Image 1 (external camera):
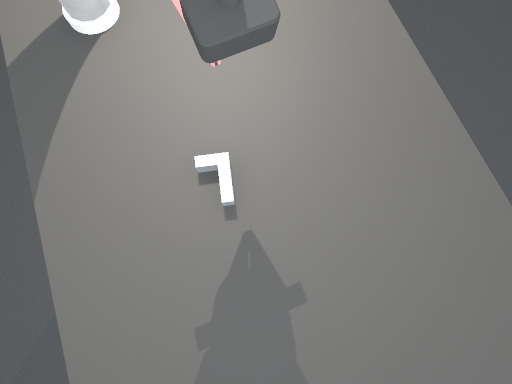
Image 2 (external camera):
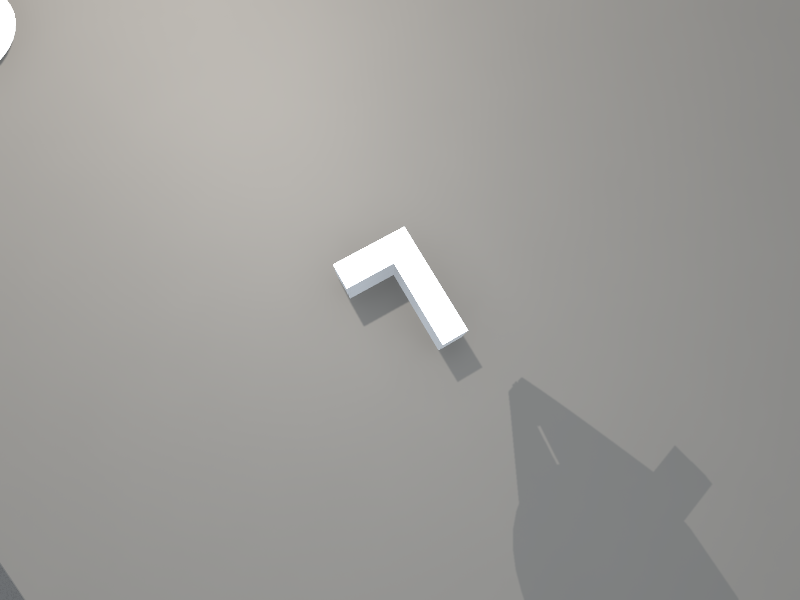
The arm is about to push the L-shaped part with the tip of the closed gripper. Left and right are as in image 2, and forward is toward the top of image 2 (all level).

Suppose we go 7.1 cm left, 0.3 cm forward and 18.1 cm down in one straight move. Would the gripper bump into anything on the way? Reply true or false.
true
